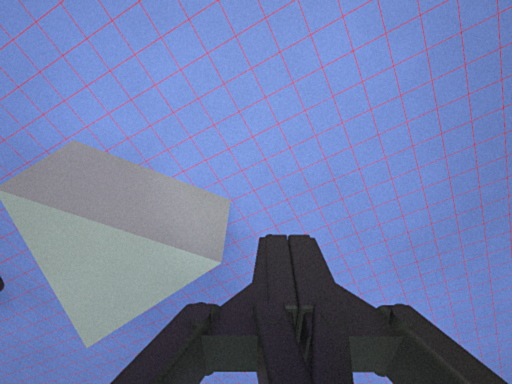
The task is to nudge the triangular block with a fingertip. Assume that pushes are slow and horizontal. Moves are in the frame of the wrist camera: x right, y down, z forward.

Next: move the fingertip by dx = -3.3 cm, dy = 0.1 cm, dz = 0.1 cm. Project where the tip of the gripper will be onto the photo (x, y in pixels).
(181, 257)

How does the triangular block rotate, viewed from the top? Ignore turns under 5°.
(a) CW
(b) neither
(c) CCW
c
